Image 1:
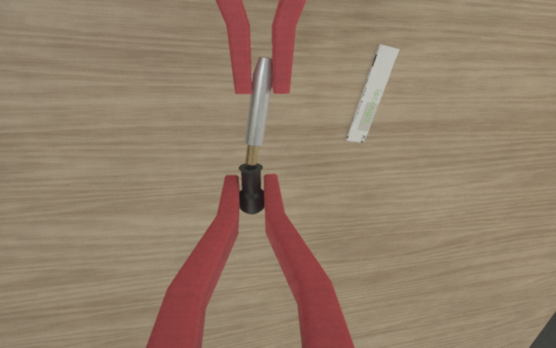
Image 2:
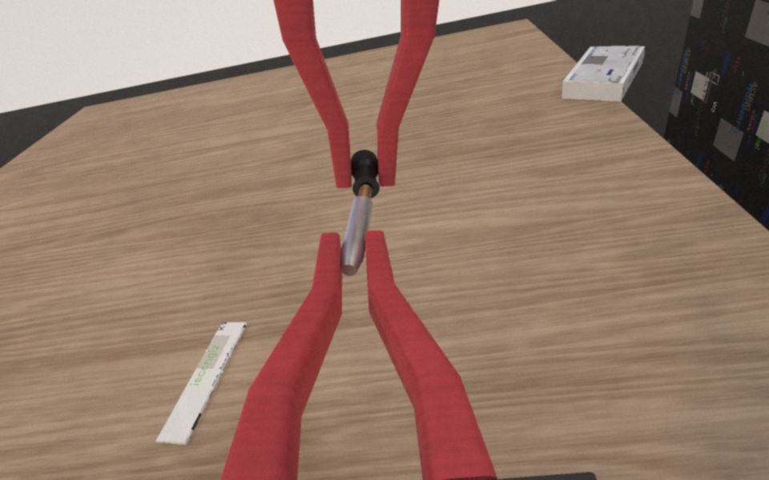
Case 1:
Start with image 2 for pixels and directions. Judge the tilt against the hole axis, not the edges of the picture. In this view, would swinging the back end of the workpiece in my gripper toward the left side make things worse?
Yes

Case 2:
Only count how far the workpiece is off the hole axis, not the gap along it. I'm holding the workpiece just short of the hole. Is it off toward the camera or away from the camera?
It's off toward the camera.
